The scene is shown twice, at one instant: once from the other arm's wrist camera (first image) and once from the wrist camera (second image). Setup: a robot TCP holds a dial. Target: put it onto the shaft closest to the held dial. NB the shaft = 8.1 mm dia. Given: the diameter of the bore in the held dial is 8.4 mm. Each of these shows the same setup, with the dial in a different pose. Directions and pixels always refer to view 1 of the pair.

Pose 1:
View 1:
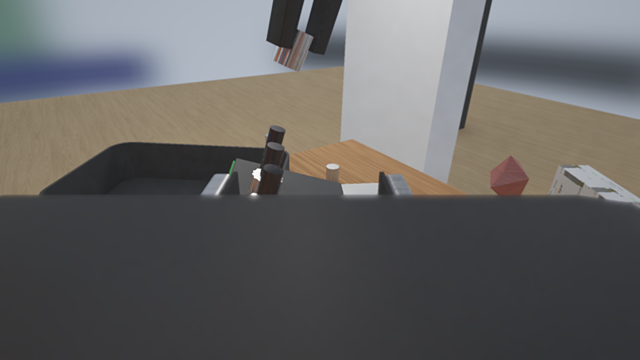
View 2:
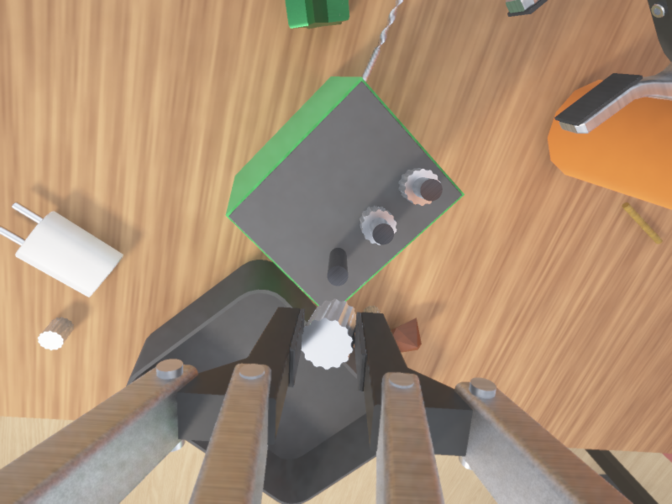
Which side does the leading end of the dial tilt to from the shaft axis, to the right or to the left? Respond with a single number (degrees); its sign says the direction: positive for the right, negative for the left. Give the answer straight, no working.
-7.3
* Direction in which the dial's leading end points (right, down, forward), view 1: [-0.41, 0.86, 0.32]

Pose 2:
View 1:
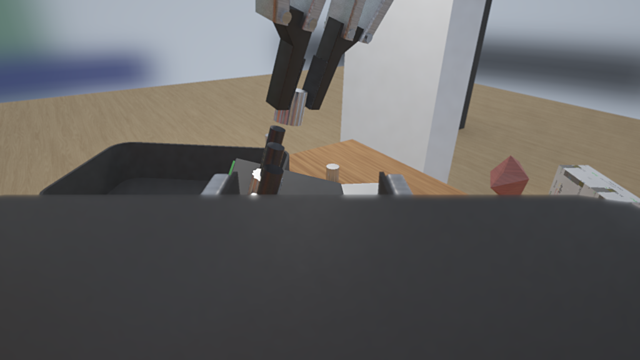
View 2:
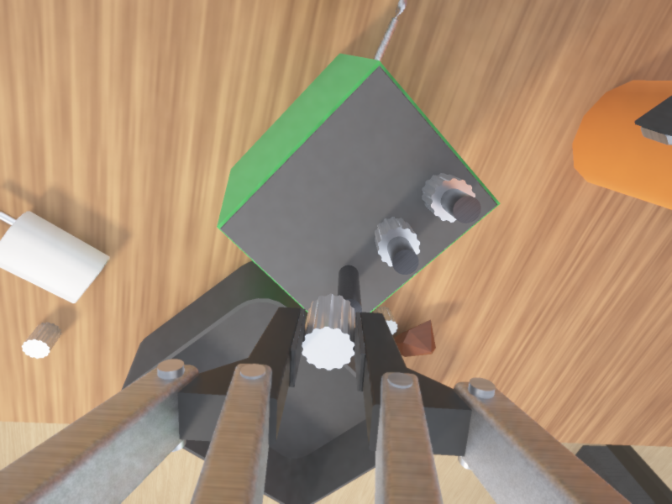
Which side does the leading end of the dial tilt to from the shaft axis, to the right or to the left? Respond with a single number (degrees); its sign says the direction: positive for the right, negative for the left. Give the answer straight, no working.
4.8
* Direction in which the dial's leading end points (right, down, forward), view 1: [-0.21, 0.92, 0.34]

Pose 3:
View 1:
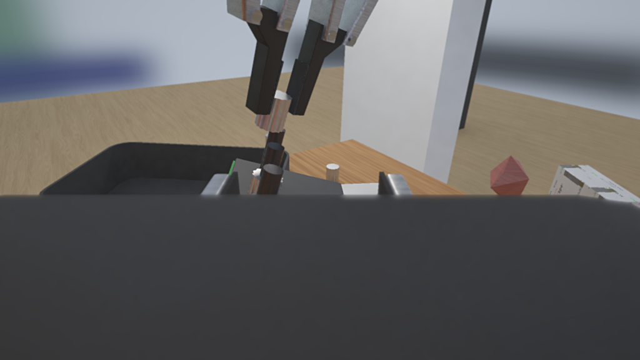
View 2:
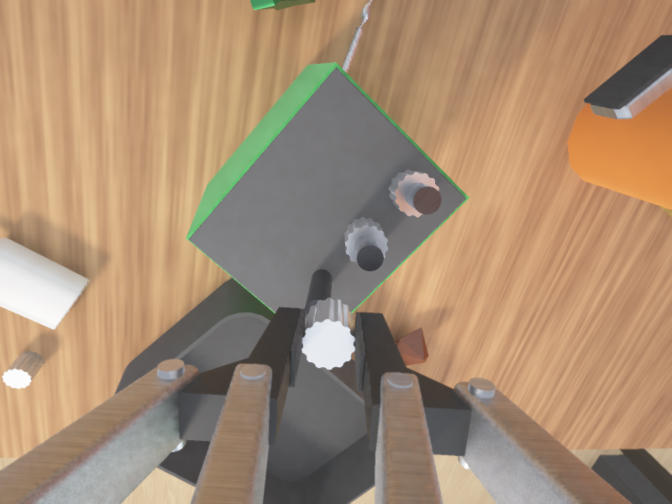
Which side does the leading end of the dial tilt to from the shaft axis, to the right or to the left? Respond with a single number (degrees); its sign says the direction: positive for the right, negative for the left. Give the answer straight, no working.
-1.0
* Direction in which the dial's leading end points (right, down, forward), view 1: [-0.31, 0.84, 0.44]

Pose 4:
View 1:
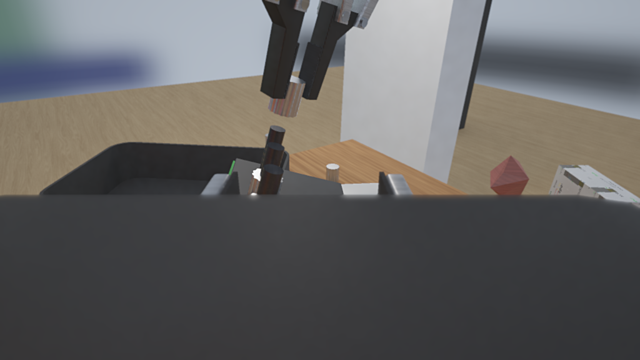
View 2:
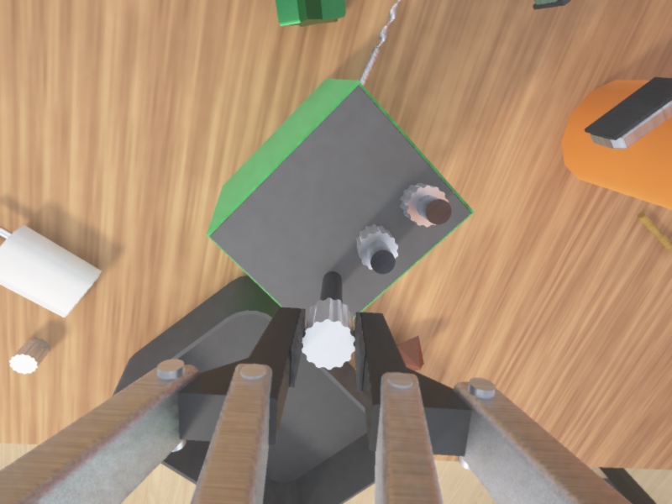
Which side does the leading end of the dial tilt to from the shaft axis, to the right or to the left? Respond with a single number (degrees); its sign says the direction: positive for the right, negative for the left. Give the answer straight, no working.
0.0
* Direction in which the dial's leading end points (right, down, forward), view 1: [-0.29, 0.86, 0.43]

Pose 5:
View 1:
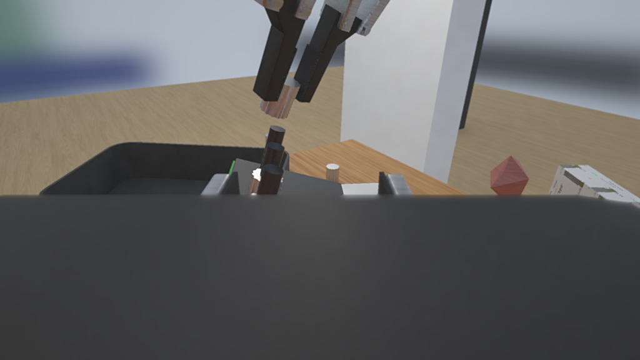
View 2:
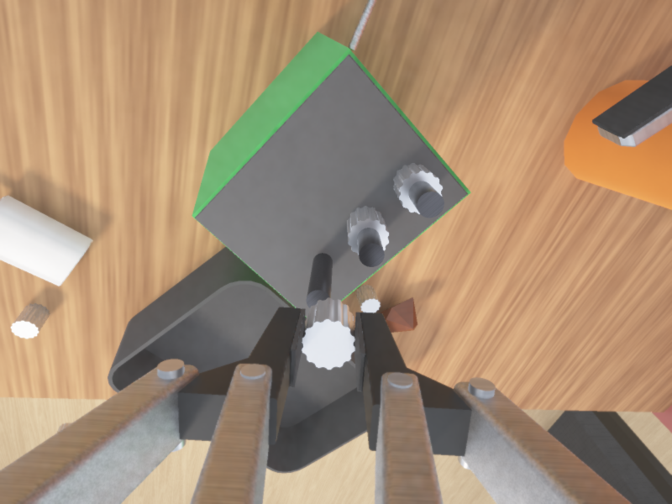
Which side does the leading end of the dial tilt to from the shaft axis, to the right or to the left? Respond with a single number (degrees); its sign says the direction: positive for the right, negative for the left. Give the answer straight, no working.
-6.4
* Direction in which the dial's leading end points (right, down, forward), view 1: [-0.40, 0.77, 0.49]

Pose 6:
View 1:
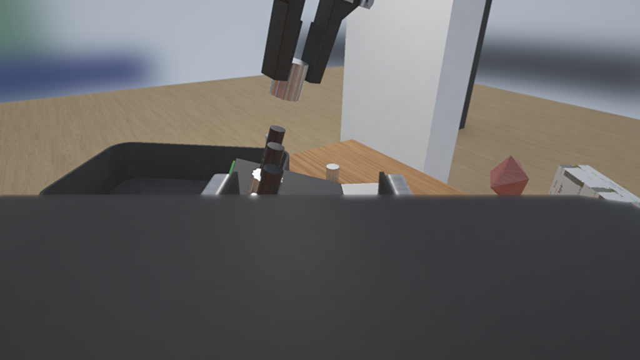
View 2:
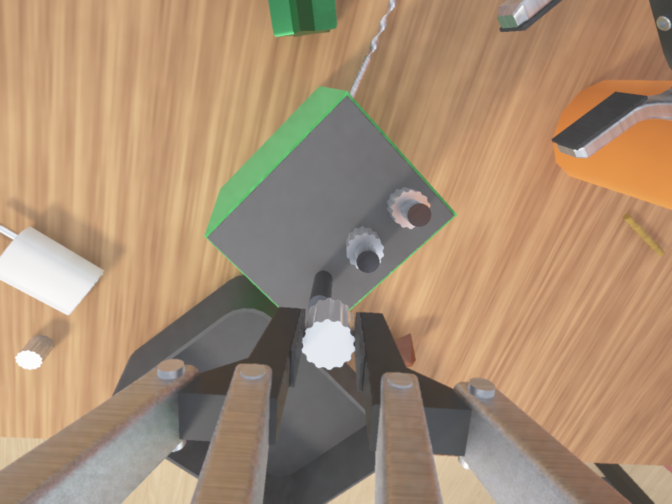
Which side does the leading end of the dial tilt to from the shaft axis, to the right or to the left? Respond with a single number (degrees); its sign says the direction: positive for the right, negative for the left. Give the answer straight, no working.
0.0
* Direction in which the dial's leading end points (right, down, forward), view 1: [-0.29, 0.86, 0.43]
